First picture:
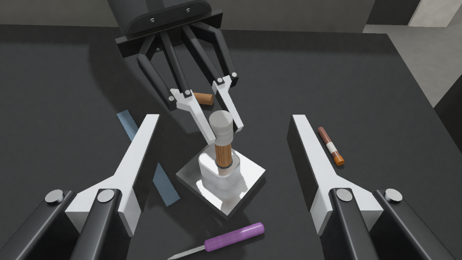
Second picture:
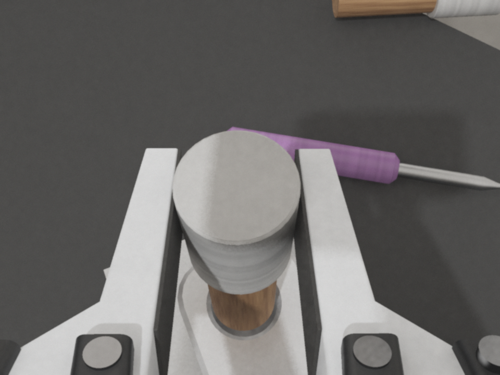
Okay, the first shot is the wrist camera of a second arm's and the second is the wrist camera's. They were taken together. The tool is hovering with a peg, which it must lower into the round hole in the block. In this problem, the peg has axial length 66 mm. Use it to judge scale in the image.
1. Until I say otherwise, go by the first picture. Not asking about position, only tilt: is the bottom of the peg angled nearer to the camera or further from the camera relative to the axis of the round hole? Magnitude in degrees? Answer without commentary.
0°
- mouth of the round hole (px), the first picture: (223, 161)
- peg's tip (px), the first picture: (224, 160)
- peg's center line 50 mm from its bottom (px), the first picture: (221, 129)
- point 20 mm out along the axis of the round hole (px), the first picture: (223, 150)
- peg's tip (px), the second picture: (243, 299)
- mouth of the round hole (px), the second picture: (244, 302)
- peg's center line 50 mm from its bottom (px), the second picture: (238, 222)
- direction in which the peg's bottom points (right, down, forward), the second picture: [0.01, 0.44, 0.90]
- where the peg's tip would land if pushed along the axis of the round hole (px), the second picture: (243, 301)
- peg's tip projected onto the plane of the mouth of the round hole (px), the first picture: (224, 161)
